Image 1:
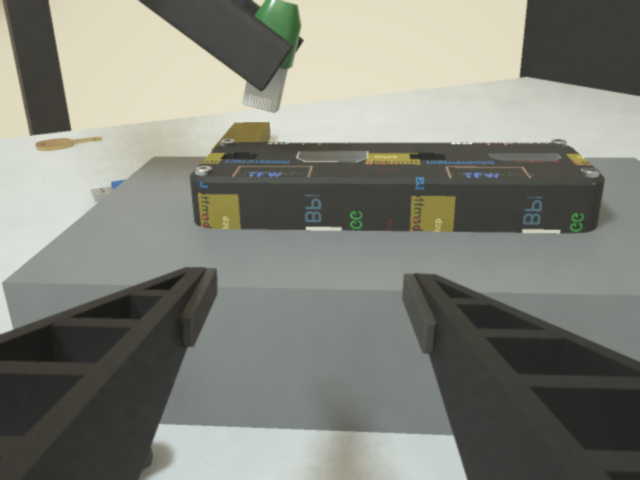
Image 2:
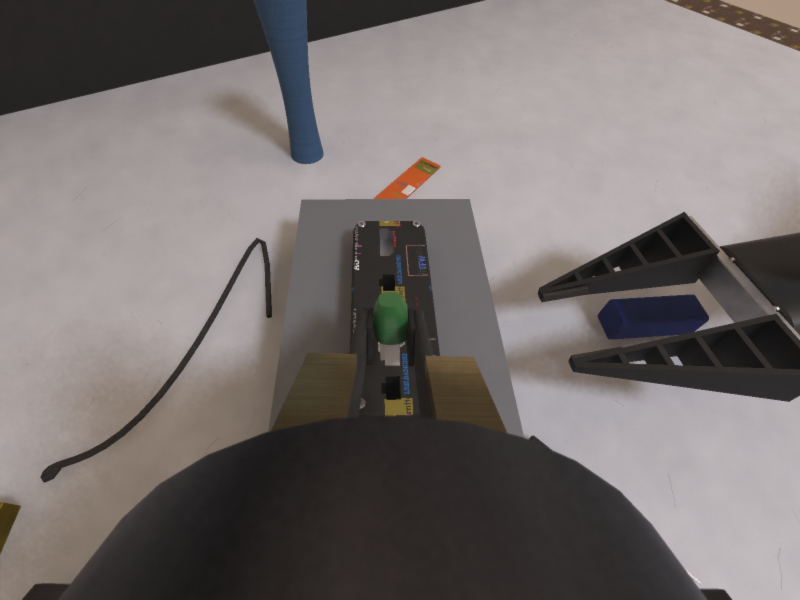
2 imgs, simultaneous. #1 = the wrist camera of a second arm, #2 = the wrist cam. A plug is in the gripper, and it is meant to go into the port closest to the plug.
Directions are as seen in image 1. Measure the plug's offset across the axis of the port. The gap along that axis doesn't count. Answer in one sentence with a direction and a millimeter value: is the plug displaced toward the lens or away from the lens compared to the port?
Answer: It is displaced 1.4 mm toward the lens.
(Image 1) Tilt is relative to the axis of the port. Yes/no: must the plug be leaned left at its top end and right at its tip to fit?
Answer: yes
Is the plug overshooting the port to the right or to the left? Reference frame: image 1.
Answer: right
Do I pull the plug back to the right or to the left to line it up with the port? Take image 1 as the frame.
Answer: left
